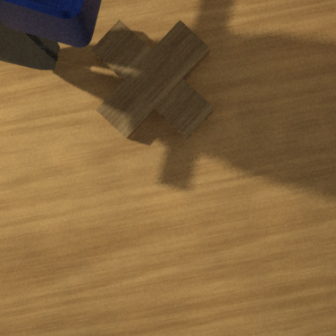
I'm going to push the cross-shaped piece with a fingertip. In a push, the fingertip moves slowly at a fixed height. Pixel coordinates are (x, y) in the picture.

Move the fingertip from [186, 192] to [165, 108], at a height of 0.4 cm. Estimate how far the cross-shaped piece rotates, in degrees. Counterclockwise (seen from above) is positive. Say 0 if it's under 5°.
16
